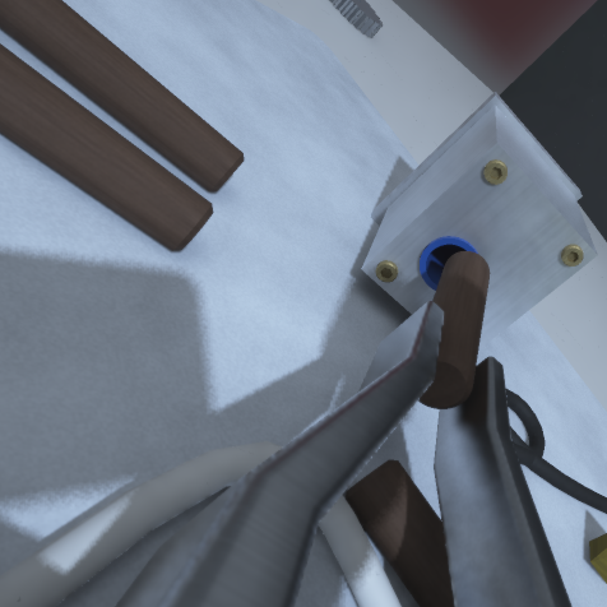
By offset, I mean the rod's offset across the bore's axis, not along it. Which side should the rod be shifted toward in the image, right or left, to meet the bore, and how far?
Left, 5 mm

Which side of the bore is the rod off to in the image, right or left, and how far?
Right, 5 mm

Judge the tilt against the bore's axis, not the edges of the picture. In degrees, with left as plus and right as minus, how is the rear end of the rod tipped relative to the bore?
+4°

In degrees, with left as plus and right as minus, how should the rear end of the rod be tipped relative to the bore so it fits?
-4°

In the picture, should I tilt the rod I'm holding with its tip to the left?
Yes

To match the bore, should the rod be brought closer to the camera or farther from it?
Farther

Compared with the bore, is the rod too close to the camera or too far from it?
Too close

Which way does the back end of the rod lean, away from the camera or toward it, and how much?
Toward the camera, 3 degrees.

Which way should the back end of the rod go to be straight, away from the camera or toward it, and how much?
Away from the camera, 3 degrees.

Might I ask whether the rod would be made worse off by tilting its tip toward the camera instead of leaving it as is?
No
